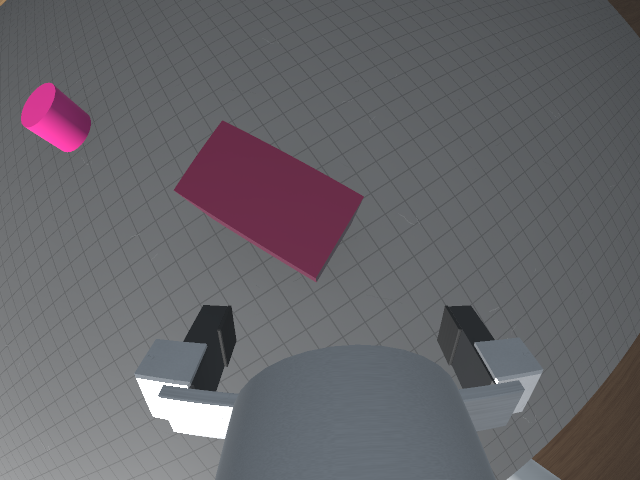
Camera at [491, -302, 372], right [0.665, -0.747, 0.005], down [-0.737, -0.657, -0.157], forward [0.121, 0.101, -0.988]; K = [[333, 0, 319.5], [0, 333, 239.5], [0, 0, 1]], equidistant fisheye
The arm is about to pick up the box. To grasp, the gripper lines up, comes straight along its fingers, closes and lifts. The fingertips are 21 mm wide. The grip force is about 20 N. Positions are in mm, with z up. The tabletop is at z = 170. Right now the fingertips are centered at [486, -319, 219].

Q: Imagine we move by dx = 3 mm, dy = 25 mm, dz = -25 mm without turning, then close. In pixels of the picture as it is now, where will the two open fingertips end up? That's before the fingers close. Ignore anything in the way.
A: [217, 284] and [396, 286]

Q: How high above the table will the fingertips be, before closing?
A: 24 mm

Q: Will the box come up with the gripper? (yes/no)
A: no
